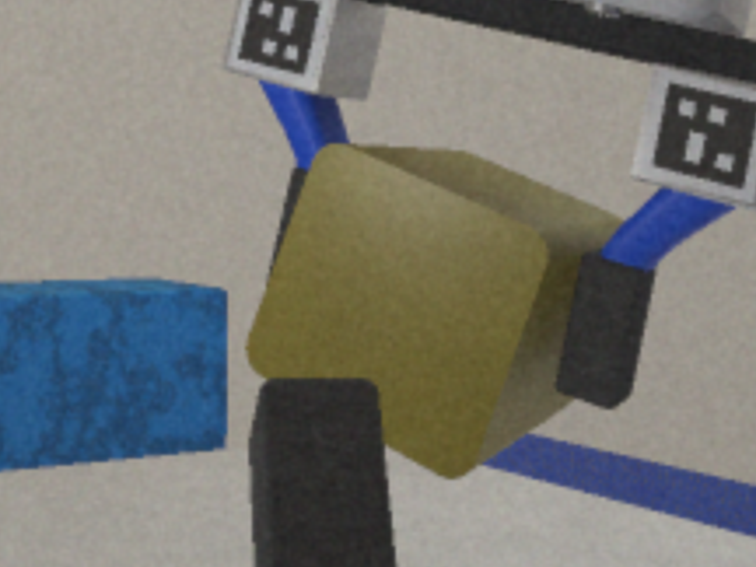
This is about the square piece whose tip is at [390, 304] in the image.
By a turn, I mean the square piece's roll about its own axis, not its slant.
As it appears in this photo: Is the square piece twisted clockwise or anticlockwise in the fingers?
clockwise
